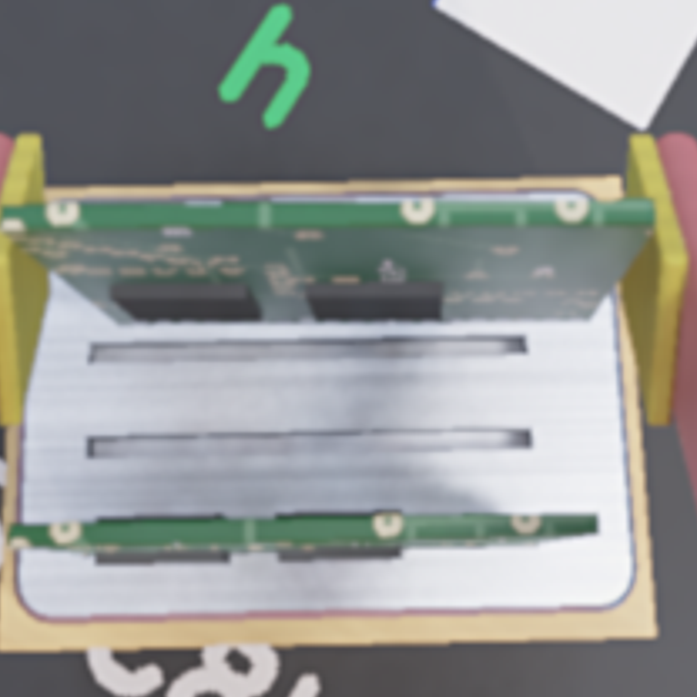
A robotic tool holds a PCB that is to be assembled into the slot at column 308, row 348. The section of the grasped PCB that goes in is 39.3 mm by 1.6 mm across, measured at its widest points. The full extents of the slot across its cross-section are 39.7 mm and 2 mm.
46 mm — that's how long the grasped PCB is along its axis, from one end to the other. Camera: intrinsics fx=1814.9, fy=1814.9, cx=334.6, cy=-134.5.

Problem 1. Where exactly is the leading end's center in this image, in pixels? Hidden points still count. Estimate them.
(353, 315)
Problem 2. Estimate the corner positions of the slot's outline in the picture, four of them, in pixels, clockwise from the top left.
(88, 341), (527, 332), (529, 355), (87, 364)
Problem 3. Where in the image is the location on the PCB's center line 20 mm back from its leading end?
(343, 279)
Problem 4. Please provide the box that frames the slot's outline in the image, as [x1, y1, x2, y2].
[87, 332, 529, 364]
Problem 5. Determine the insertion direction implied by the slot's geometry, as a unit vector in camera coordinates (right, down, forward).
[0.00, 0.36, 0.93]
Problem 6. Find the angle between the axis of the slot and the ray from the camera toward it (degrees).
6
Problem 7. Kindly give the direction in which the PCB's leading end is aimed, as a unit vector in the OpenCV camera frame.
[0.04, 0.36, 0.93]
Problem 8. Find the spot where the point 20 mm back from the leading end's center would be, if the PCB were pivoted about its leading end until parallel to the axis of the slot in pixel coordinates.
(355, 278)
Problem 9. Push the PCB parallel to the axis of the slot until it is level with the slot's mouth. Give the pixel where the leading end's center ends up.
(351, 334)
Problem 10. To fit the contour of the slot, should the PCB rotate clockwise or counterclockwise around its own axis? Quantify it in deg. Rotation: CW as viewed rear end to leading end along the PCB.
1 degree counterclockwise
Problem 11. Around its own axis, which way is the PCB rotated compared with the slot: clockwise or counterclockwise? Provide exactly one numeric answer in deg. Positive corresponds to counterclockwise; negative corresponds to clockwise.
-1
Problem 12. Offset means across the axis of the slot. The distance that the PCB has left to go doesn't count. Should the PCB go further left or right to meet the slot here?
left
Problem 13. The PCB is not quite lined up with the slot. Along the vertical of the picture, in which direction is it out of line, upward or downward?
Upward
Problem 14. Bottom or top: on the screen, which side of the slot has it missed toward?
top
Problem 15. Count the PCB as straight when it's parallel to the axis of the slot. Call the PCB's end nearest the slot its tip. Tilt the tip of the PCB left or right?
Left
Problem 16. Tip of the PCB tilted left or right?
Right
